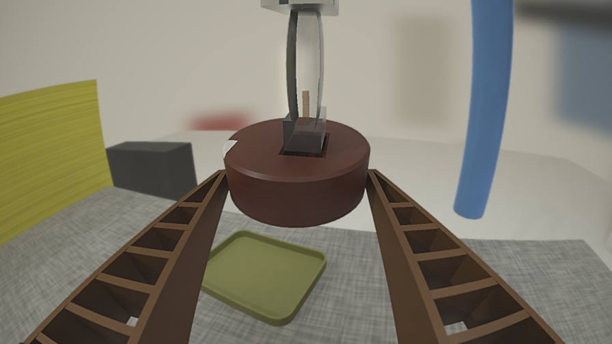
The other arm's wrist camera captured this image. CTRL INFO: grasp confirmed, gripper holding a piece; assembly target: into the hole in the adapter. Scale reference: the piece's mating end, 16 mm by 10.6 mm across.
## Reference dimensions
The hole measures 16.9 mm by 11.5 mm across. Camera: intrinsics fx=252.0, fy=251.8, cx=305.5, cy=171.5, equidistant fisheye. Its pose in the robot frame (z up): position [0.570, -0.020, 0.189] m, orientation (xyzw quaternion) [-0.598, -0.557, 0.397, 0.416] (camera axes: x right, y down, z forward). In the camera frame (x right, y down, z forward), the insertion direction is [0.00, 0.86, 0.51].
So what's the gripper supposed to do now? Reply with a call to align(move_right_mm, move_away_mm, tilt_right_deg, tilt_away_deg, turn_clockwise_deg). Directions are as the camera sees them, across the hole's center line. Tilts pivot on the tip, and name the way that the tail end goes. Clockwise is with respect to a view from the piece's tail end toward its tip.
align(0.0, 0.0, 0, 0, 0)
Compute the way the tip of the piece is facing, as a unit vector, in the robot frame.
[-0.19, 0.00, -0.98]
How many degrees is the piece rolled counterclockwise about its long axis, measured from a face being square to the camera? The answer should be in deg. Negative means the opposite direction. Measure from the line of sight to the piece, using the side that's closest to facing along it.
-8.7
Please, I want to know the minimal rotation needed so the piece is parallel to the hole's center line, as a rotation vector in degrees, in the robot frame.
[0, 0, 0]
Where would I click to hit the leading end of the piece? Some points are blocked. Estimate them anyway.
[306, 141]
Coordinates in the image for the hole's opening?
[306, 142]
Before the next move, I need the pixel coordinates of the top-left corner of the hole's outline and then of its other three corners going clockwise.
[293, 131], [327, 133], [322, 156], [281, 153]
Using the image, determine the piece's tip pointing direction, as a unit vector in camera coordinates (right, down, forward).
[0.00, 0.86, 0.51]
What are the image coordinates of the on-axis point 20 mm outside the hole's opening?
[306, 78]
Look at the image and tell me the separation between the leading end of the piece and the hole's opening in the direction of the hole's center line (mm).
0.5 mm
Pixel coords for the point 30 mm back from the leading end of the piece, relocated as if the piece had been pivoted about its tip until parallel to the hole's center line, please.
[306, 41]
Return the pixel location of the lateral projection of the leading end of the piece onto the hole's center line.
[306, 141]
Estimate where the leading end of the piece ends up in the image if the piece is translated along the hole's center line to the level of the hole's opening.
[306, 142]
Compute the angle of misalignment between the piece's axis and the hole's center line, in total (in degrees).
0.0°
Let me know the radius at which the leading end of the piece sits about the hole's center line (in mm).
0.0 mm
